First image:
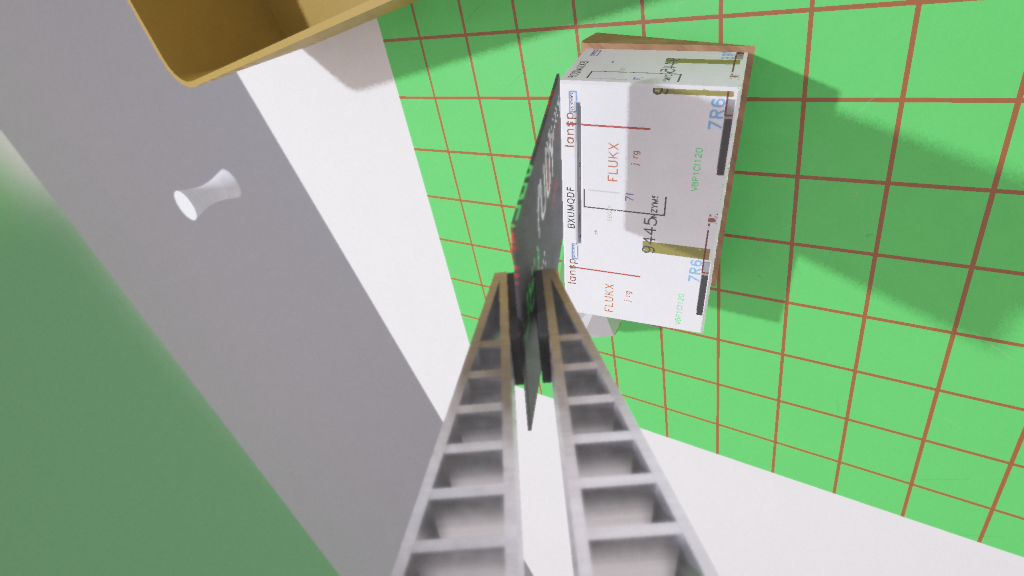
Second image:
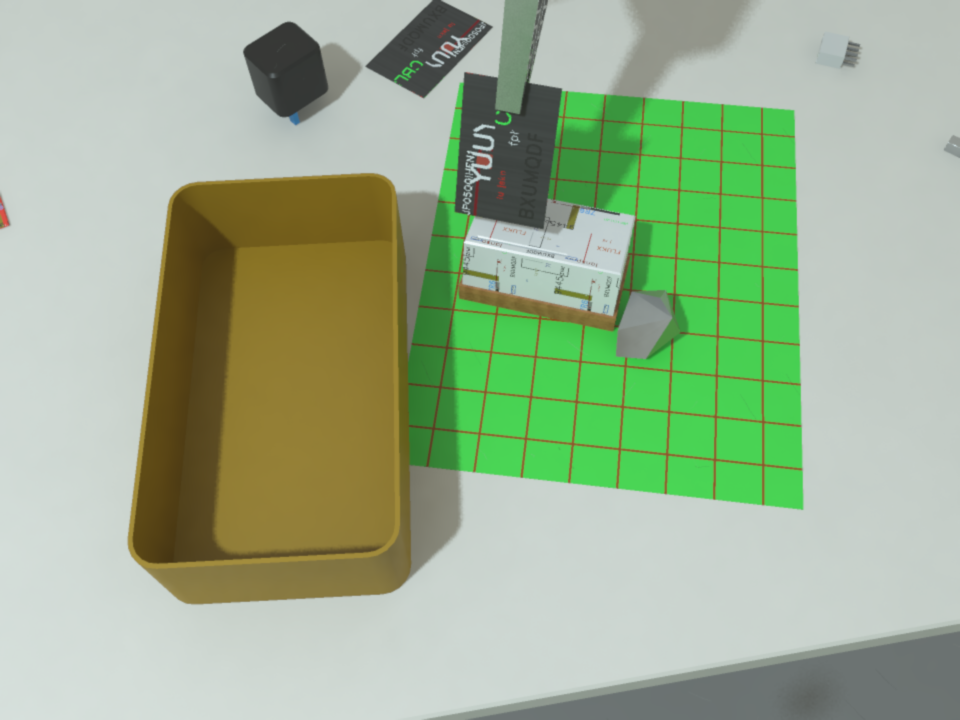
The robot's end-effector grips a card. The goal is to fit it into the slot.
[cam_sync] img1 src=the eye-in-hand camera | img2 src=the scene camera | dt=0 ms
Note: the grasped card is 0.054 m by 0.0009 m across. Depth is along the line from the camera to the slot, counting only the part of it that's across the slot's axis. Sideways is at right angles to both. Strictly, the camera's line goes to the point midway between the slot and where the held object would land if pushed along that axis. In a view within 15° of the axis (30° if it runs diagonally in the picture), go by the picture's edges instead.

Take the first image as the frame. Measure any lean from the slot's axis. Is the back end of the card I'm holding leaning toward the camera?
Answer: Yes.

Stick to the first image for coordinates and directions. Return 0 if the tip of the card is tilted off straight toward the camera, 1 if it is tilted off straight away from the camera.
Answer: 1

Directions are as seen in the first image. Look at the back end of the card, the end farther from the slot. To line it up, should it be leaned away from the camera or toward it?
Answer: Away

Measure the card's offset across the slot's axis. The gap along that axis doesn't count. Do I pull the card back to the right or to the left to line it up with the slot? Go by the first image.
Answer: right

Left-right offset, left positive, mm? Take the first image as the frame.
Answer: 8.4 mm

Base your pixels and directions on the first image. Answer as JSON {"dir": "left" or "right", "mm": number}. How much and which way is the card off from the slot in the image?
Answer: {"dir": "left", "mm": 8.4}

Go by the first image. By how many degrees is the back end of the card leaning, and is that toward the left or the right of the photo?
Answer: 9°, toward the right.

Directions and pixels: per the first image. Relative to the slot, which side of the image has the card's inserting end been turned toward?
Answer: Left

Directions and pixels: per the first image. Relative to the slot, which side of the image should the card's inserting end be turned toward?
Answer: Right

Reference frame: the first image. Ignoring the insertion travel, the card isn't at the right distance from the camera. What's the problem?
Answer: It's too close to the camera.

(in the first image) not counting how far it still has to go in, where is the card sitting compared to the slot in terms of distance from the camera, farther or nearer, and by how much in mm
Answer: nearer, 12.5 mm
